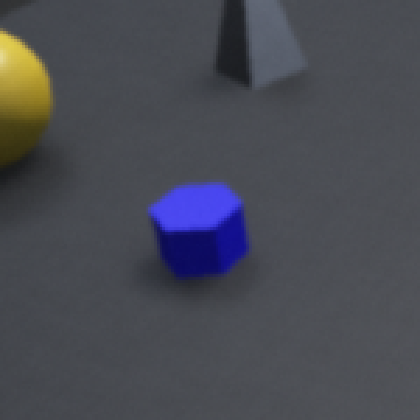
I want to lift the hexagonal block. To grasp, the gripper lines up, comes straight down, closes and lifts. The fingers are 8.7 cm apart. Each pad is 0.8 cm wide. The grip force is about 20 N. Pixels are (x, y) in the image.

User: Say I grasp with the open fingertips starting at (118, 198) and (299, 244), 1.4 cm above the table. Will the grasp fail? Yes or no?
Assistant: No
